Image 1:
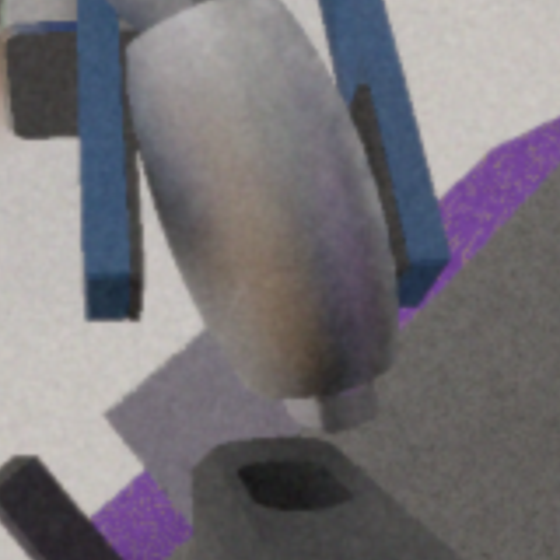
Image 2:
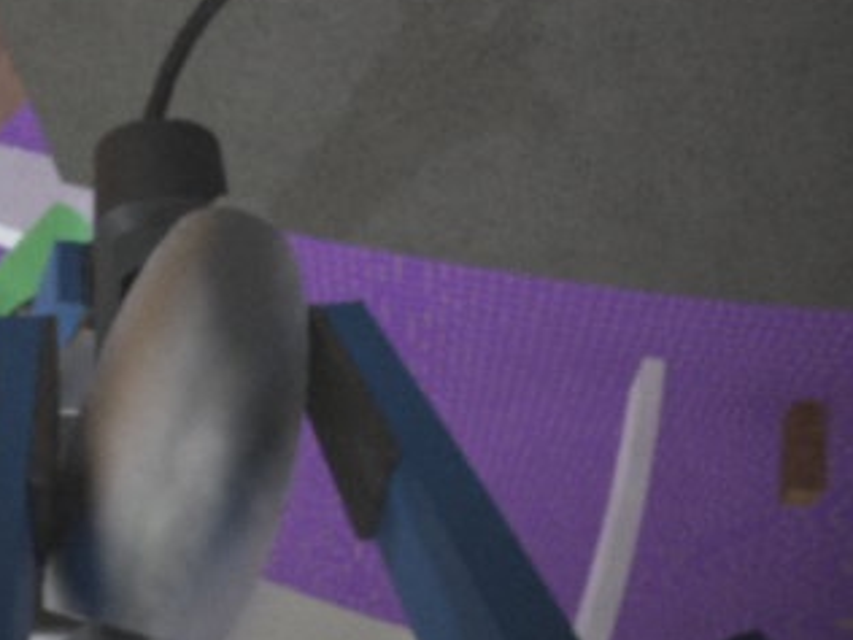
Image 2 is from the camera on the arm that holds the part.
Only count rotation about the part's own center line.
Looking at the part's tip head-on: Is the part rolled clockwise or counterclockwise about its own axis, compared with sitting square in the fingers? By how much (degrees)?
clockwise, 11°
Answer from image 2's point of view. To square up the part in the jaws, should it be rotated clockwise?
yes
